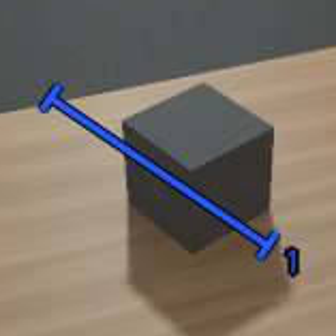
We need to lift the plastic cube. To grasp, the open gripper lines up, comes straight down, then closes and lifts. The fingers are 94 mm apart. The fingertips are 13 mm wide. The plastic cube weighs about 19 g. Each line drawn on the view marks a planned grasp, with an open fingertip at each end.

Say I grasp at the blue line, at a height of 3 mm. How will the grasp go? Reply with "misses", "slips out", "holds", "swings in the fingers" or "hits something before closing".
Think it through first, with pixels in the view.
Open fingertips: (50, 98) and (267, 245)
Way in: clear.
The fingers overlap it by 25 mm from their tips.
Width at the pads: 27 mm
Once gripped, the pads press on it head-on.
Weight: about 19 g
Center of mass: (198, 166), 1 mm horizontally from the middle of where it's gripped
The pads can hold that.
Answer: holds
